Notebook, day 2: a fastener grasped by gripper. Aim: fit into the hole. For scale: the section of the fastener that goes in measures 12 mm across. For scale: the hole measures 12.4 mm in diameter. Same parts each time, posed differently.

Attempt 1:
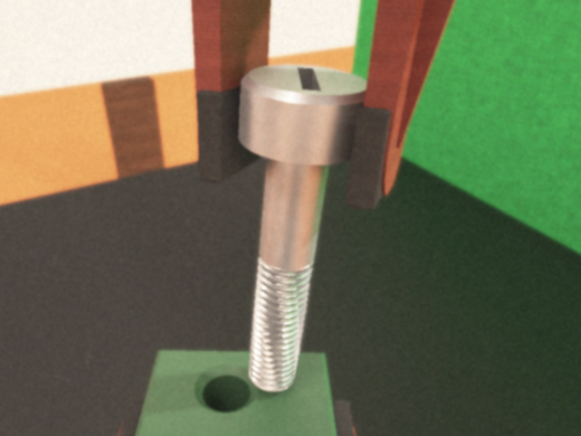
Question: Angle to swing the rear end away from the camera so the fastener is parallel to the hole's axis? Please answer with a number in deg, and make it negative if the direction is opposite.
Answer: 1
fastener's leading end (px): (271, 375)
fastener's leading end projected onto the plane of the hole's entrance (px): (271, 380)

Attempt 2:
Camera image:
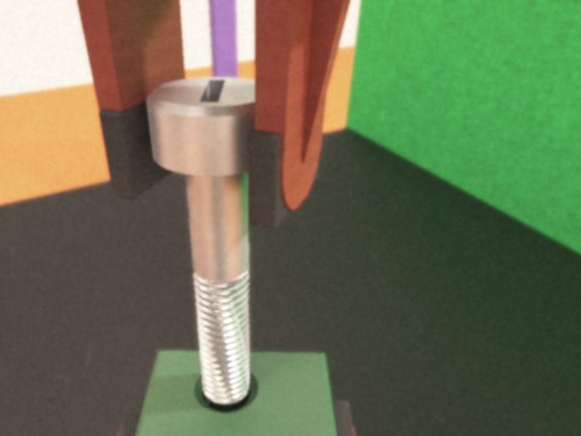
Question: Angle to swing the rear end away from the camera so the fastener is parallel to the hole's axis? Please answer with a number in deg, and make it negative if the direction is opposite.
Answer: 0
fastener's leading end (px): (226, 387)
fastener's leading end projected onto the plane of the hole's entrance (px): (226, 387)

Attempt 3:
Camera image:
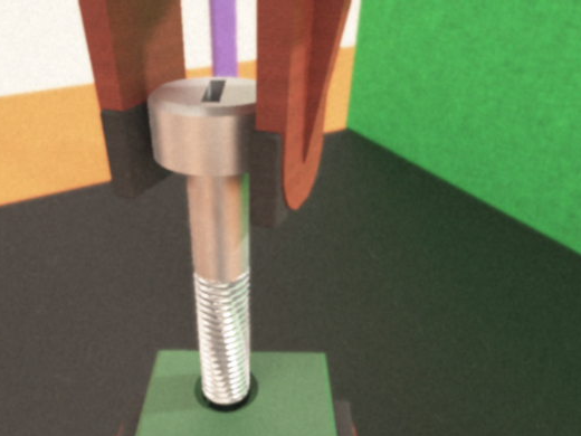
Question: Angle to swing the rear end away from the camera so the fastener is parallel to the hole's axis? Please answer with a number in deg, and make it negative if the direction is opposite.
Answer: 0
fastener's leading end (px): (226, 387)
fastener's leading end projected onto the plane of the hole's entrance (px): (226, 387)

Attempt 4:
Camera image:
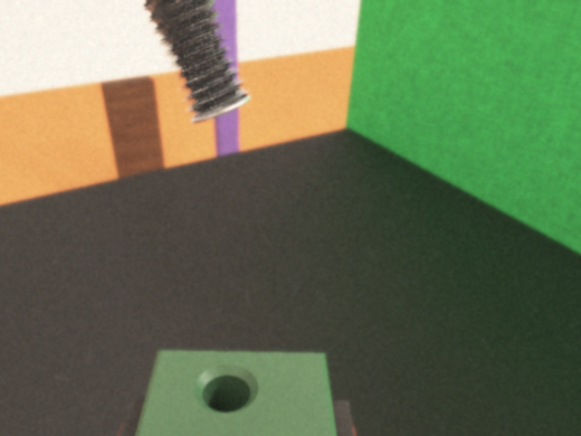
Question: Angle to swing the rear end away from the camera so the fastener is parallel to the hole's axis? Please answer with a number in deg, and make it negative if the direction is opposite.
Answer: -10
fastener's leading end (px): (221, 111)
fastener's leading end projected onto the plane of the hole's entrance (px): (231, 377)

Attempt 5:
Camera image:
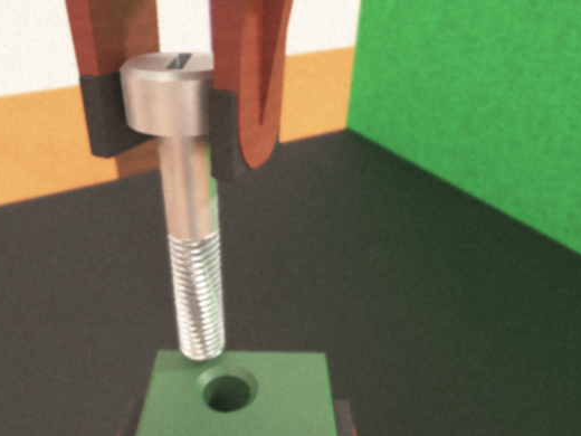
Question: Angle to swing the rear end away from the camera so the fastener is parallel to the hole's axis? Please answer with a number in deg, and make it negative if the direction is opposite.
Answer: 0
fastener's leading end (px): (202, 346)
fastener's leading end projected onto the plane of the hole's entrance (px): (203, 353)

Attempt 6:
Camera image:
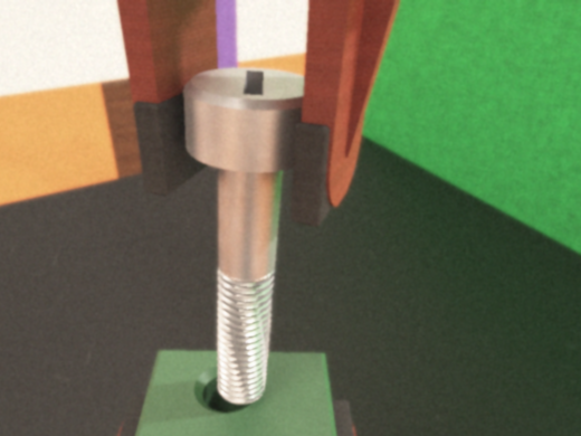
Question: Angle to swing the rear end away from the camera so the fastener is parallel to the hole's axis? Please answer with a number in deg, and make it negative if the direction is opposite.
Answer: 1
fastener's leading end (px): (241, 386)
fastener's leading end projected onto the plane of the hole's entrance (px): (241, 392)

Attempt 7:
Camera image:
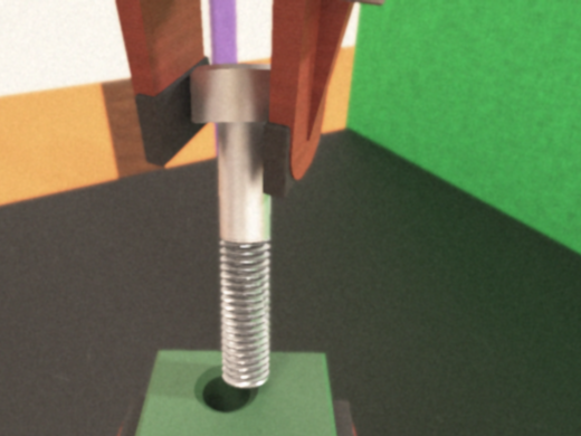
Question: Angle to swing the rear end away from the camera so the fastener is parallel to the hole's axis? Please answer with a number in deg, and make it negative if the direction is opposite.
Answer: -17
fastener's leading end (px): (245, 376)
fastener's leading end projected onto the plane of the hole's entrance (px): (245, 383)

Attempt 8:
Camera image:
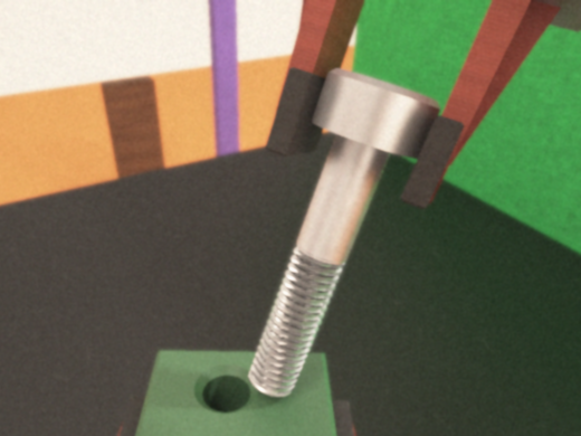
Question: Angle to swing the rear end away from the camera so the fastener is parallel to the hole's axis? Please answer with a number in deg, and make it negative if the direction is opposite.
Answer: -10
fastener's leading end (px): (270, 382)
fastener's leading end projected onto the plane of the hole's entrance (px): (270, 389)
